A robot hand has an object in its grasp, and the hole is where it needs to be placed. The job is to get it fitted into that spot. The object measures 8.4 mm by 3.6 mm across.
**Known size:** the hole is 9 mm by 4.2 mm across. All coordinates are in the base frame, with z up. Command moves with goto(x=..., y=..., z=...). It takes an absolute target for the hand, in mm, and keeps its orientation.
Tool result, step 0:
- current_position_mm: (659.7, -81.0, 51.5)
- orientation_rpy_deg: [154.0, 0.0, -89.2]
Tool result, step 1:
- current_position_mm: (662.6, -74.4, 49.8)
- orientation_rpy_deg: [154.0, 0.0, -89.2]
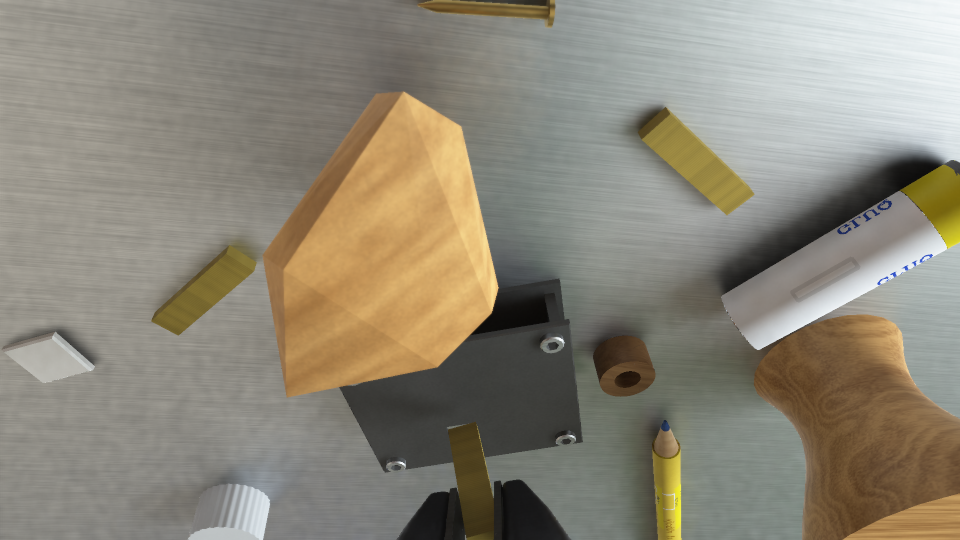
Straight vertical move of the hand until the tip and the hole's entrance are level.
goto(x=662.6, y=-74.4, z=42.5)
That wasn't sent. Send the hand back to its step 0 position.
goto(x=659.7, y=-81.0, z=51.5)
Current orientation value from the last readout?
[154.0, 0.0, -89.2]
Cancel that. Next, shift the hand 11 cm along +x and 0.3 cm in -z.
goto(x=772.6, y=-74.4, z=46.8)
